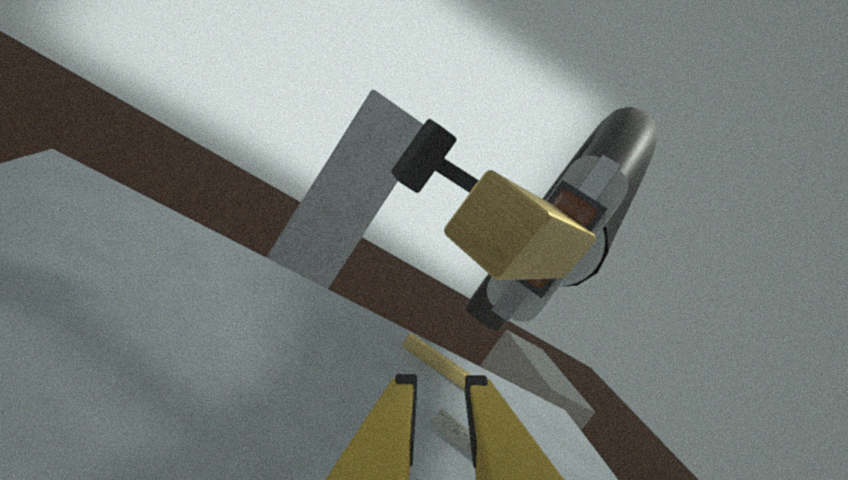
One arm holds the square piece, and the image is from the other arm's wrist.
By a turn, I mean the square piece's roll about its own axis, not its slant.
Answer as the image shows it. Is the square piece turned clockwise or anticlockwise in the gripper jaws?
Clockwise
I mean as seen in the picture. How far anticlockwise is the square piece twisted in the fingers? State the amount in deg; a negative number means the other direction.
-4
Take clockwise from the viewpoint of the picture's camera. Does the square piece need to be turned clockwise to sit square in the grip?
No
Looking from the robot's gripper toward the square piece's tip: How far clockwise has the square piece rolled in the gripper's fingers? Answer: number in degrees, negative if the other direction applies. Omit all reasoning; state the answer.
-4
